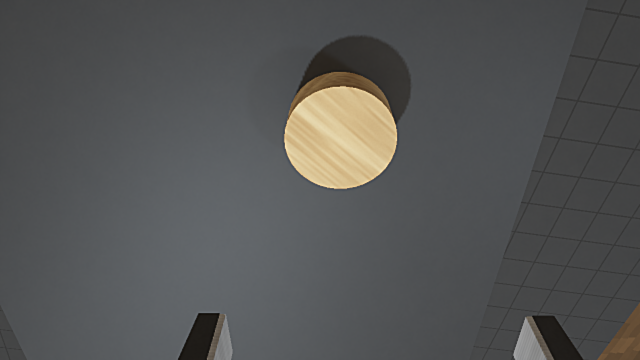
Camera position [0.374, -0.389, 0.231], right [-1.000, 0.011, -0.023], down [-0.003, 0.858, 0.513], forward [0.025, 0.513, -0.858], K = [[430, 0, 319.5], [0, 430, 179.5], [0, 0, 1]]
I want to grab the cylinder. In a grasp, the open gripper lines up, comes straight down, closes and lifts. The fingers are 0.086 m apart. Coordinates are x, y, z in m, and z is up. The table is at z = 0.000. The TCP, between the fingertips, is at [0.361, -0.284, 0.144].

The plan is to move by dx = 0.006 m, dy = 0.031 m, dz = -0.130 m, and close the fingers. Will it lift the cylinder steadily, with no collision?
No.
